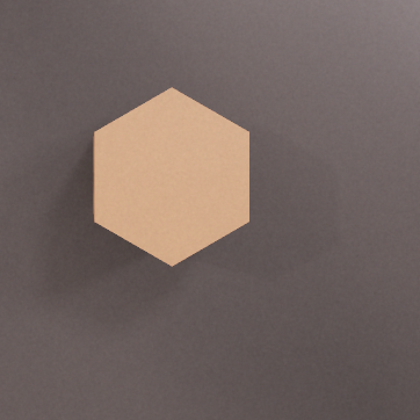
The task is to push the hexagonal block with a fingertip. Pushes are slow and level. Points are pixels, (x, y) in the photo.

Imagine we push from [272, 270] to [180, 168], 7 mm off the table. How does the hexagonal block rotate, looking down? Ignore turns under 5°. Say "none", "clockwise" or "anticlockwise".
anticlockwise
